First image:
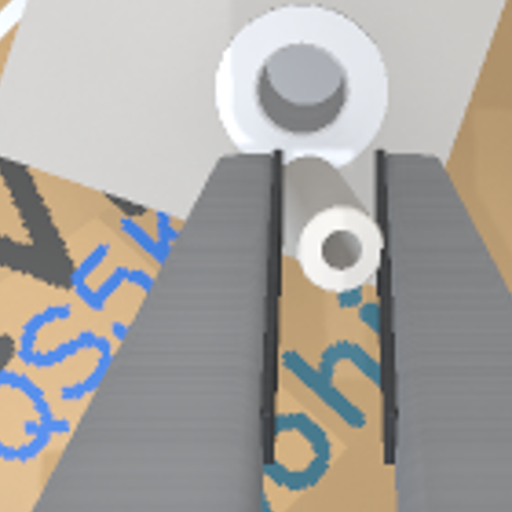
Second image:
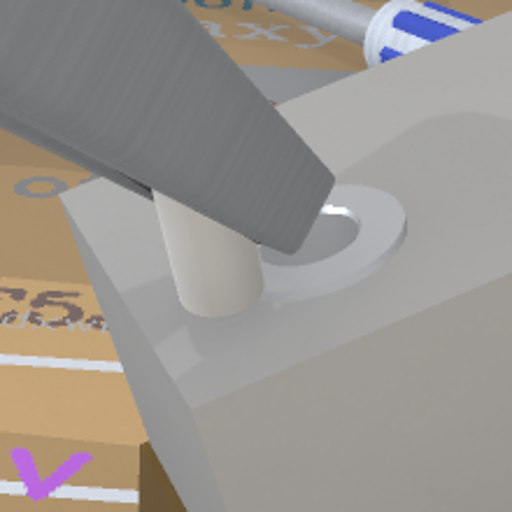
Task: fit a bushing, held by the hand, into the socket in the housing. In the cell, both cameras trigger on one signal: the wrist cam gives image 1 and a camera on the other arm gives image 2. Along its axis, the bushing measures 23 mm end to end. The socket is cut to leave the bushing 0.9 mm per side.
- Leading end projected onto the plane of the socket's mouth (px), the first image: (308, 190)
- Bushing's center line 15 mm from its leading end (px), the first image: (329, 227)
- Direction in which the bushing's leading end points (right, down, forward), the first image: [-0.15, -0.08, 0.98]
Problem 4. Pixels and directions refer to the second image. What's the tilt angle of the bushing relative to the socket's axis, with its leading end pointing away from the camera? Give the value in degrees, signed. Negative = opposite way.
+8
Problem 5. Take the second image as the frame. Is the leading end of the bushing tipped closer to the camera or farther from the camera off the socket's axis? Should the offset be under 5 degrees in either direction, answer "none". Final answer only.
Farther
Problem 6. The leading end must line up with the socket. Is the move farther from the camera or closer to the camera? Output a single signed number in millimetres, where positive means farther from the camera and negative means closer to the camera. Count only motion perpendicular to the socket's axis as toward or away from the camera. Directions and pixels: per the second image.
+6
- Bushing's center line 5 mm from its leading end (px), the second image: (212, 246)
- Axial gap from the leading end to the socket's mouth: 1 mm
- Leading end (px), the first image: (308, 191)
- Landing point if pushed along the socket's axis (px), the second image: (223, 295)
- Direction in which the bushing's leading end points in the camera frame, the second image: [0.18, 0.75, 0.64]
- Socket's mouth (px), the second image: (307, 235)
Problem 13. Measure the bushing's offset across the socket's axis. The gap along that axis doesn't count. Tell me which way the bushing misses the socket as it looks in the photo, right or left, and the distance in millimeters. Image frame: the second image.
Left, 9 millimeters
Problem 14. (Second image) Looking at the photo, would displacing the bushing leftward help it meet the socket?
No
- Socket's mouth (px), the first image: (302, 90)
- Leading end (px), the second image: (221, 288)
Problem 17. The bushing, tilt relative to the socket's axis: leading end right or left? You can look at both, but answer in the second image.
Left
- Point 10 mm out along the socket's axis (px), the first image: (300, 105)
